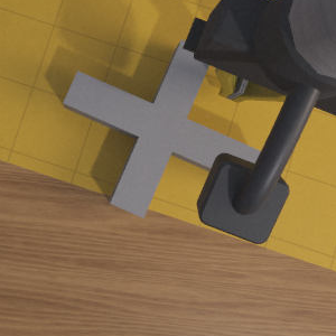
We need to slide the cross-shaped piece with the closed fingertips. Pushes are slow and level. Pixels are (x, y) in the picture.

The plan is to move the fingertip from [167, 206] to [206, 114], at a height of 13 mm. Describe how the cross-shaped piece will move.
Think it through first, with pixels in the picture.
In the picture, it goes mostly up.
The center of mass is at [160, 129].
The push's line passes right of the center of mass.
Pushing up, right of the center of mass, turns it counterclockwise.
Answer: It slides, and turns counterclockwise by about 30° (seen from above).
